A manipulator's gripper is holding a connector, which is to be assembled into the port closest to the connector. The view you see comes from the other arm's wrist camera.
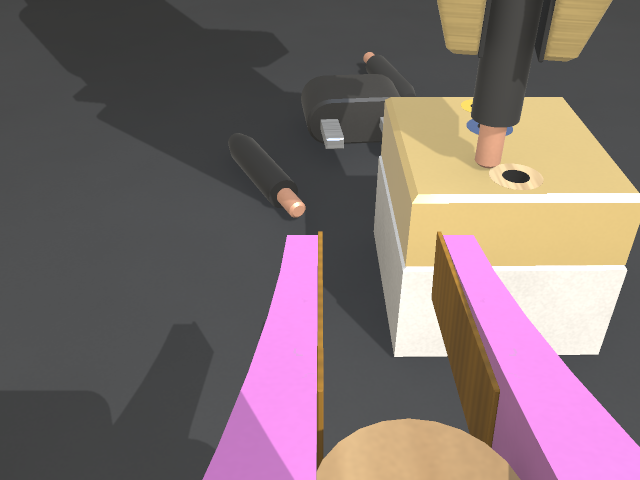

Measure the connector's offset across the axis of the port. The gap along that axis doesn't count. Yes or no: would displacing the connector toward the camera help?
Yes
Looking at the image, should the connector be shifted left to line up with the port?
No
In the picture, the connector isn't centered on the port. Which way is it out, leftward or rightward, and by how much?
Leftward, 6.4 mm
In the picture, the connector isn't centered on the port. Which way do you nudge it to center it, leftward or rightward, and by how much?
Rightward, 6.4 mm
